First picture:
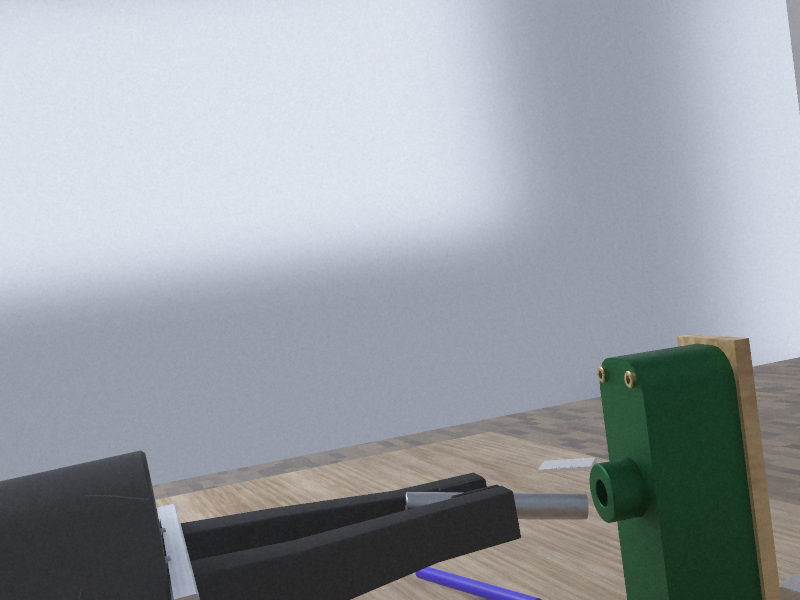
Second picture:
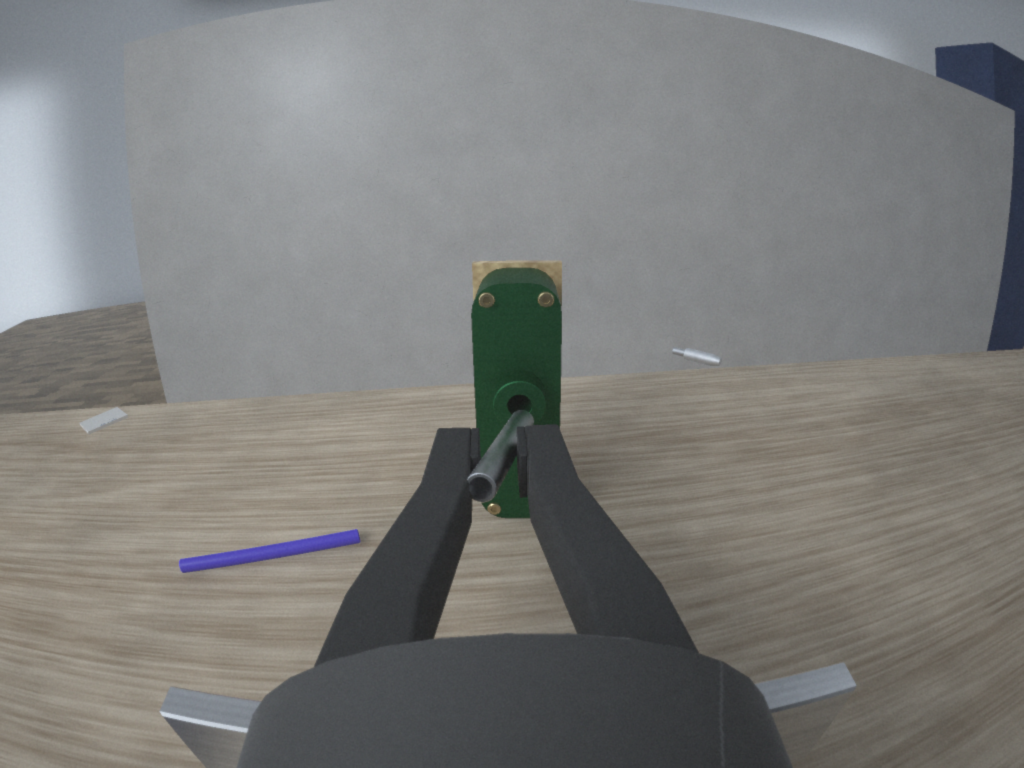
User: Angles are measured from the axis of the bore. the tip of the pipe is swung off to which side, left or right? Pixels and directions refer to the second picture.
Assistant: right
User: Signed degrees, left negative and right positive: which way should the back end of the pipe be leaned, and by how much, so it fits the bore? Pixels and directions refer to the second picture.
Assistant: +10°
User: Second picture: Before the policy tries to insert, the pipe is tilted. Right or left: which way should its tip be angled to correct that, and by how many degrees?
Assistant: Left, 10 degrees
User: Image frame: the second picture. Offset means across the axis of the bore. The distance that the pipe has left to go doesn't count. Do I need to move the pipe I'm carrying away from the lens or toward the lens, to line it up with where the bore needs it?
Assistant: I need to move it toward the lens.
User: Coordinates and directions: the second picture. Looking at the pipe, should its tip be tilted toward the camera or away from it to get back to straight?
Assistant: toward
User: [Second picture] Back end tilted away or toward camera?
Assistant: toward
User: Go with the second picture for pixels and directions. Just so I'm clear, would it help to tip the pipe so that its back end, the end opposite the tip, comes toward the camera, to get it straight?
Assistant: No
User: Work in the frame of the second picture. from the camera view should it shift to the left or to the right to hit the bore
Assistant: to the left
